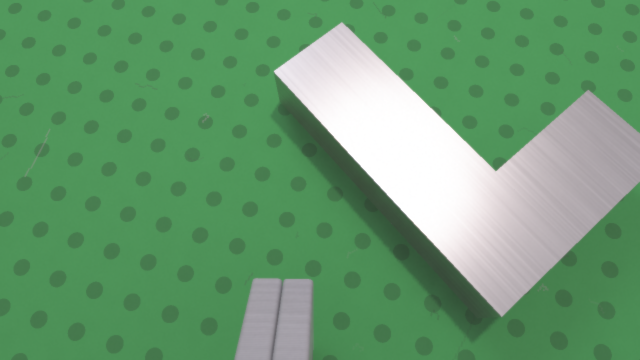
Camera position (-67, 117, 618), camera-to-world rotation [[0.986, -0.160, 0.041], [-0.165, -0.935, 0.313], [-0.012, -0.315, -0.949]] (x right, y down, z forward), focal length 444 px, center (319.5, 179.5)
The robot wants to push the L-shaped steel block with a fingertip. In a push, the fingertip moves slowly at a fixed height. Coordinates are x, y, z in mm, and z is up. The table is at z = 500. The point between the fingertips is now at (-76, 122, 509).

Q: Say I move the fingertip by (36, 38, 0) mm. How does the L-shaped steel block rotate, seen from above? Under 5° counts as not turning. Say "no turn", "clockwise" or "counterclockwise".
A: clockwise
